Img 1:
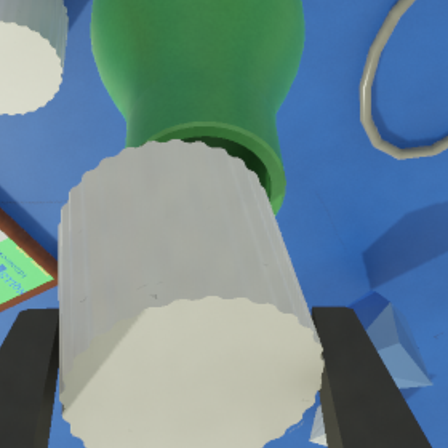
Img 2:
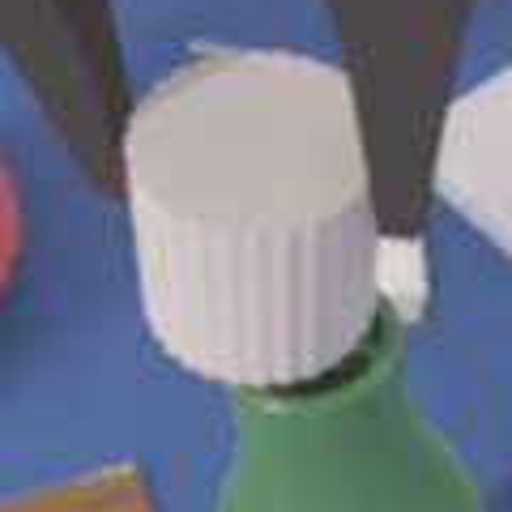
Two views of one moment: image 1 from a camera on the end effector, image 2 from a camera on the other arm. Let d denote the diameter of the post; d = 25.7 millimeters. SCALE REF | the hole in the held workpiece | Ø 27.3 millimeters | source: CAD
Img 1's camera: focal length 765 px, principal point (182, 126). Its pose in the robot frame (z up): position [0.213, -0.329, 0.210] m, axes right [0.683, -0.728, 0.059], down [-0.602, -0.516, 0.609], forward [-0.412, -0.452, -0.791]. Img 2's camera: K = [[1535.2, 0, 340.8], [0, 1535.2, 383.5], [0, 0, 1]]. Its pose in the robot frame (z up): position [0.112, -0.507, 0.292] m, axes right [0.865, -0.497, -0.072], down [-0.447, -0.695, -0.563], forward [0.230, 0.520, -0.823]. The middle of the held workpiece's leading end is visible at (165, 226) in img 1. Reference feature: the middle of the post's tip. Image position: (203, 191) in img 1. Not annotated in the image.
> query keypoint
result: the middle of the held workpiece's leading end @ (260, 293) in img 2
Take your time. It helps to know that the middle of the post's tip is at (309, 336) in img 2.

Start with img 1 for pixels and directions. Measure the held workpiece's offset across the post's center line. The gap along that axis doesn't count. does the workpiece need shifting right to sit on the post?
yes
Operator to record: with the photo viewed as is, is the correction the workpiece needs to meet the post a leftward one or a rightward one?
Rightward
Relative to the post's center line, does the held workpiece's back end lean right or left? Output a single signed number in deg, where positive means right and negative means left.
7.8
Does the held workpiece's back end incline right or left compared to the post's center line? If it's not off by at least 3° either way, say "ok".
right
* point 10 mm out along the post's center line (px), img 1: (205, 235)
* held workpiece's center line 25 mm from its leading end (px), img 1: (190, 363)
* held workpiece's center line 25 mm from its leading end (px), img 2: (256, 161)
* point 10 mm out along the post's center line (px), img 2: (299, 288)
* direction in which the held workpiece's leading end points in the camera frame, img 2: [-0.02, 0.59, 0.80]
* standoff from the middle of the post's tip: 8 mm
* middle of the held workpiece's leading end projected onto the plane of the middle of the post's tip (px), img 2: (269, 330)
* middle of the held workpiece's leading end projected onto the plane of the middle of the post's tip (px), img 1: (166, 192)
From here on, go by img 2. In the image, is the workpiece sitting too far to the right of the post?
No
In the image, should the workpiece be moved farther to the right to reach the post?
Yes
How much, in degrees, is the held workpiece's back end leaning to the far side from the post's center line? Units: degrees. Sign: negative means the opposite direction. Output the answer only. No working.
-3.3
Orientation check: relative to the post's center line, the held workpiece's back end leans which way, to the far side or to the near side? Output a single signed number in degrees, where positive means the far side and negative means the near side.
-3.3
